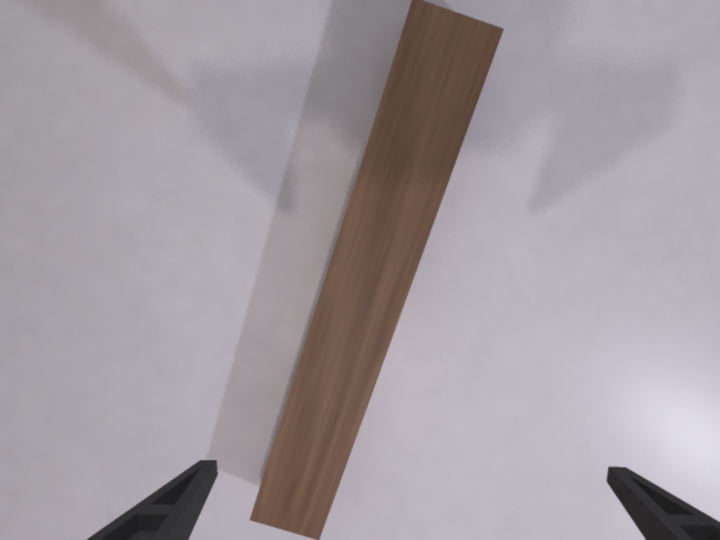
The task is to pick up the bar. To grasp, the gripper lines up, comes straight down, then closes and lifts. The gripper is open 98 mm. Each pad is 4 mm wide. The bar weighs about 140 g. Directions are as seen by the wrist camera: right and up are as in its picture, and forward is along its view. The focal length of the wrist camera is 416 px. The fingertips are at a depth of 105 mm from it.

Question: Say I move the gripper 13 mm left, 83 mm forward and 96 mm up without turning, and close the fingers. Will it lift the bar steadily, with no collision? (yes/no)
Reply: yes
